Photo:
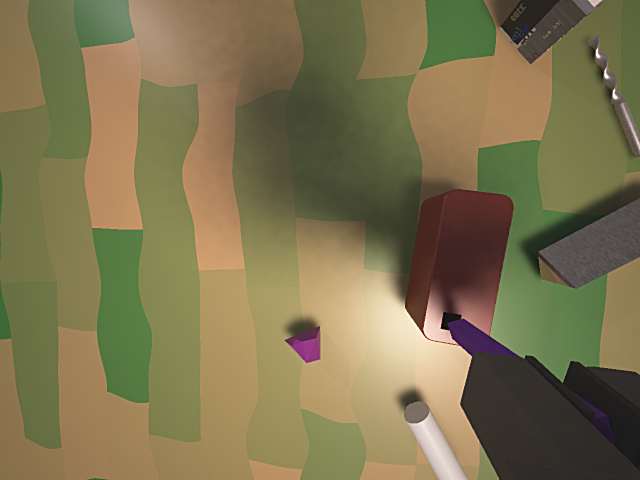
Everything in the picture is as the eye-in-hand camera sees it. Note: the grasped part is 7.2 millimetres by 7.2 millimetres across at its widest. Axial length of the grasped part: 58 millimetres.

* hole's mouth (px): (451, 322)
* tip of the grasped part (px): (457, 328)
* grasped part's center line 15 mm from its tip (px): (477, 343)
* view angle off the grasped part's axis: 32°
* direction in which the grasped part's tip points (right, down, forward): [0.04, -0.05, 1.00]
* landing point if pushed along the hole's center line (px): (455, 326)
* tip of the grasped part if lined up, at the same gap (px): (452, 323)
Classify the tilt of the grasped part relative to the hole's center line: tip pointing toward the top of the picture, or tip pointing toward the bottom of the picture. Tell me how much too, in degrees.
0°
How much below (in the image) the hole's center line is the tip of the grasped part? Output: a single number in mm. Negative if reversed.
2
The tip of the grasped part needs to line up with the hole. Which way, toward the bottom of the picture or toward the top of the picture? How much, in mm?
2 mm up
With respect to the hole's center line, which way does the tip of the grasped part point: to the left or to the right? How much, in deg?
4° left
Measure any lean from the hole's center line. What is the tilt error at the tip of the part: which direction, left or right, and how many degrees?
Left, 4°
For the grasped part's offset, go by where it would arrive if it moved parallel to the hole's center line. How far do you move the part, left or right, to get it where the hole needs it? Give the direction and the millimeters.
2 mm left
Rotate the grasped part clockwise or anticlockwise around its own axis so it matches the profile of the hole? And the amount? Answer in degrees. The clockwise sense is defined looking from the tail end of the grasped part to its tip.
25° clockwise
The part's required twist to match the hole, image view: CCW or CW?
CW
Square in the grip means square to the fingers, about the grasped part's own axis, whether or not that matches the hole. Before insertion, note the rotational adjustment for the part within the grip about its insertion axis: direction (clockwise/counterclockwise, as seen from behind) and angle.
Clockwise, 23°
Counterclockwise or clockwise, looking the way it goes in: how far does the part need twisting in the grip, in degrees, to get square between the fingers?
clockwise, 23 degrees
